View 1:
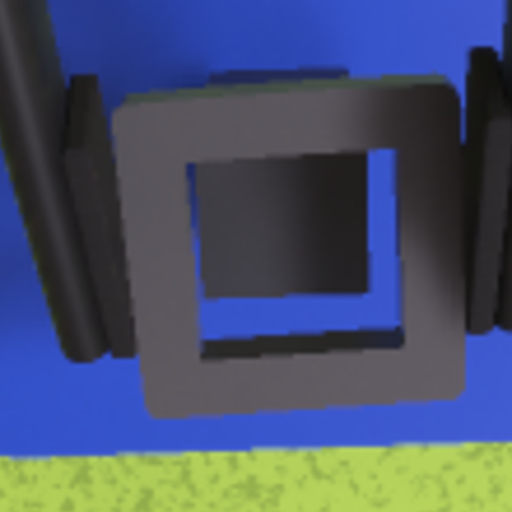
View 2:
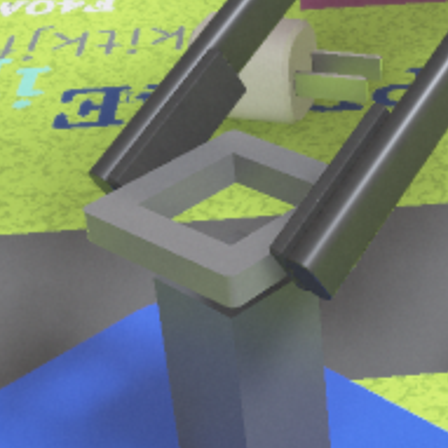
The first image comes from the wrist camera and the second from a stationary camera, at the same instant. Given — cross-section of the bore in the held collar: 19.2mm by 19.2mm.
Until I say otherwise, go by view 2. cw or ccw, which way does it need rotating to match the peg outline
cw

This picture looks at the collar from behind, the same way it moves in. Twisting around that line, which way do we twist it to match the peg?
Clockwise.

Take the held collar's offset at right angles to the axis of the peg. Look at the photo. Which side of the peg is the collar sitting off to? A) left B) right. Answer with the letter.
B

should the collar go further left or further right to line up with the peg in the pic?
further left

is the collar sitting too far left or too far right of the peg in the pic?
too far right
